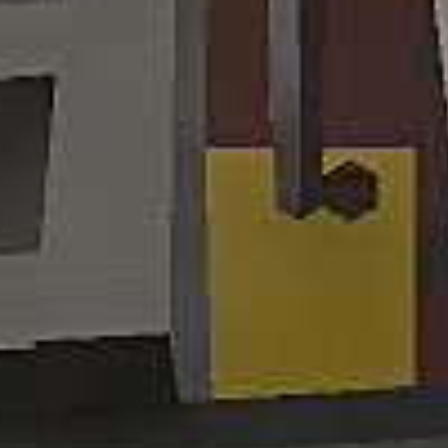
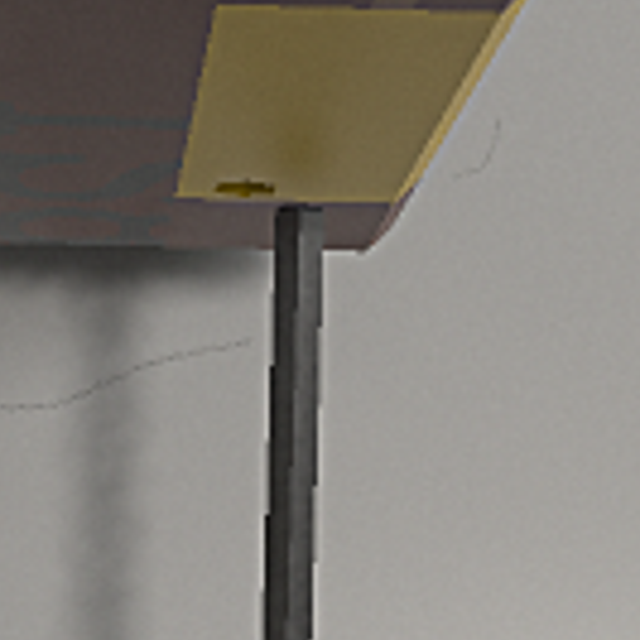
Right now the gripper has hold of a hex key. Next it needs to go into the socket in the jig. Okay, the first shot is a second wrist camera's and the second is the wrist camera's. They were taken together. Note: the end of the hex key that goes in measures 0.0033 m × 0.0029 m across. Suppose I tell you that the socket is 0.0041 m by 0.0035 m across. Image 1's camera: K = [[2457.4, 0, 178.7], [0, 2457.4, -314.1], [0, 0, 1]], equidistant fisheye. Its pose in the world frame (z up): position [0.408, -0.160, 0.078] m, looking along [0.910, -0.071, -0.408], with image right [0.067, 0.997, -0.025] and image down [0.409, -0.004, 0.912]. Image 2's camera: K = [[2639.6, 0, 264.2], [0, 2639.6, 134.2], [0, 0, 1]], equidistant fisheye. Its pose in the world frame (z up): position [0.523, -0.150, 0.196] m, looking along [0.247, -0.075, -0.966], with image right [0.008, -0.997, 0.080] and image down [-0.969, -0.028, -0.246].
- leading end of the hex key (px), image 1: (298, 196)
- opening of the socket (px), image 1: (350, 190)
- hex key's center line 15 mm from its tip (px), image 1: (297, 116)
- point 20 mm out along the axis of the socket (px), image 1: (349, 112)
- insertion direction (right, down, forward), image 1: [0.07, 0.41, 0.91]
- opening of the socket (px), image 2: (245, 189)
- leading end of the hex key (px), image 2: (300, 208)
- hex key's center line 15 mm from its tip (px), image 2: (292, 464)
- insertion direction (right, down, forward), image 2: [0.01, -0.97, 0.25]
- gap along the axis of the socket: 1.2 mm
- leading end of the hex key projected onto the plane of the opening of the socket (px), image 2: (300, 188)
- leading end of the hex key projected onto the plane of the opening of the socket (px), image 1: (298, 200)
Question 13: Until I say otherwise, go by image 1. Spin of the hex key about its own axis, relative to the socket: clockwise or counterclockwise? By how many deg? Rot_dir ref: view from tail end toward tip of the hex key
counterclockwise, 5°
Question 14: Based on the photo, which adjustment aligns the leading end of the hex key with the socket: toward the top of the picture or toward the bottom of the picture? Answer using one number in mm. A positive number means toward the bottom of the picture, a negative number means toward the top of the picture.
-0.5
